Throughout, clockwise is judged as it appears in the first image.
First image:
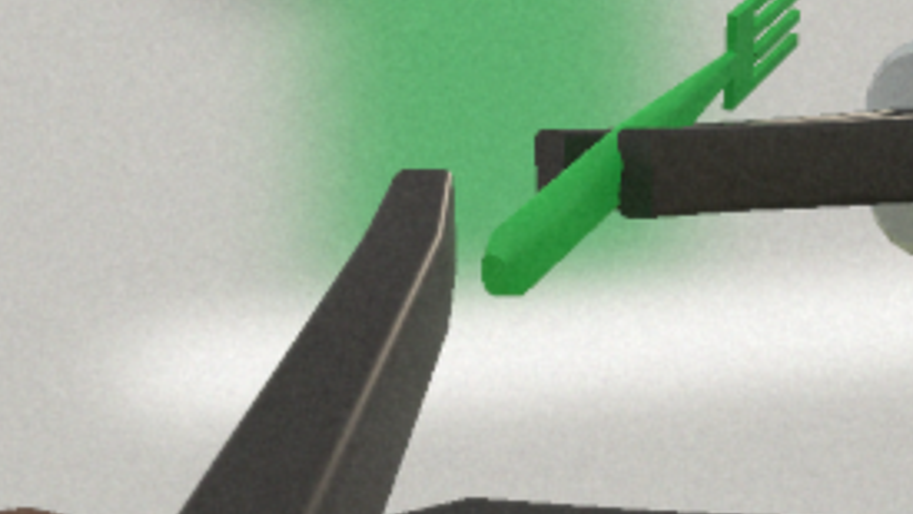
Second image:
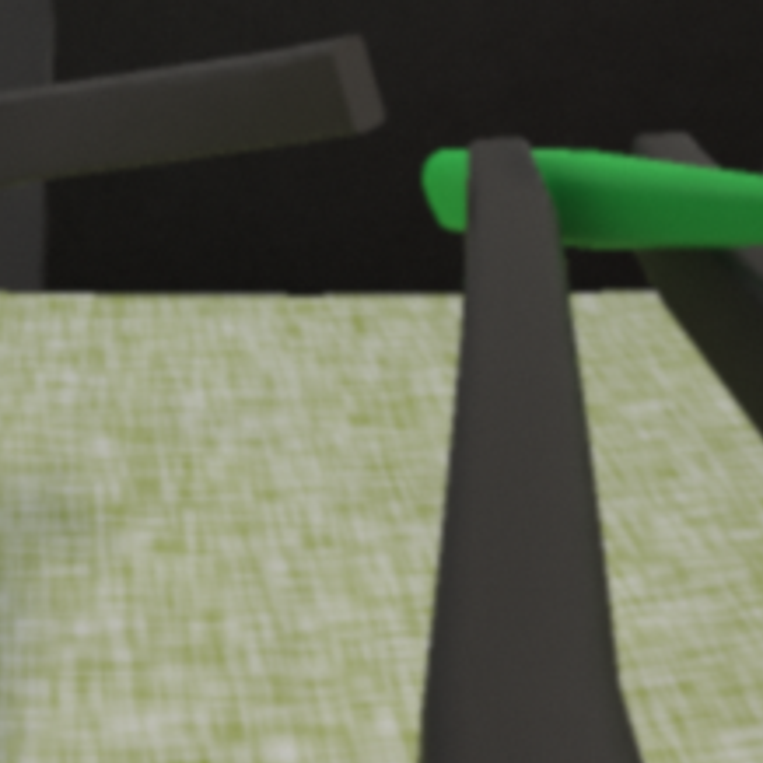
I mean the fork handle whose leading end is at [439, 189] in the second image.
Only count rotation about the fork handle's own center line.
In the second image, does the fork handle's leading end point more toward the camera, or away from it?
away
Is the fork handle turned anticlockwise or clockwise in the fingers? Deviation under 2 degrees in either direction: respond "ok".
clockwise
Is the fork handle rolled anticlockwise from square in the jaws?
no
